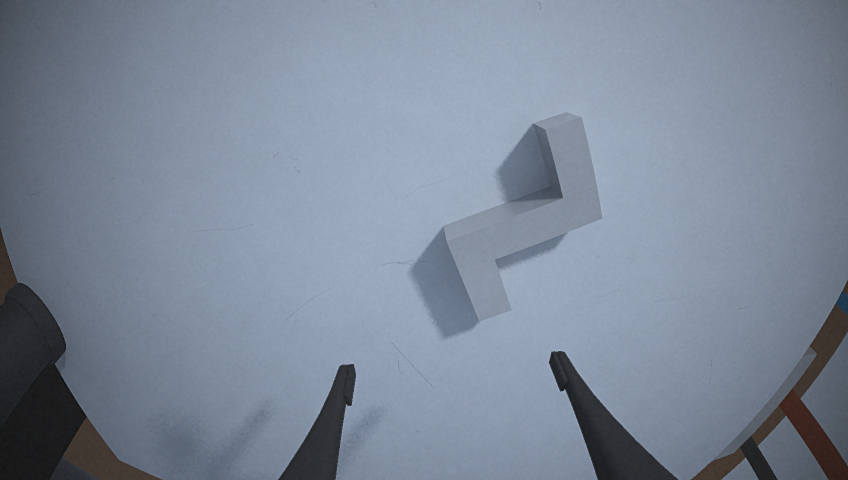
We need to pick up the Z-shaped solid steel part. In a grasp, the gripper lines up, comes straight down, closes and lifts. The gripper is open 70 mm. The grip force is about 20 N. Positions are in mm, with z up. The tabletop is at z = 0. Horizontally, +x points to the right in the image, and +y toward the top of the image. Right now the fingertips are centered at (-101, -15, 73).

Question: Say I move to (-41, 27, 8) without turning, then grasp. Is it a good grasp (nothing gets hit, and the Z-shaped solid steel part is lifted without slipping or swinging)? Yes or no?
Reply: Yes
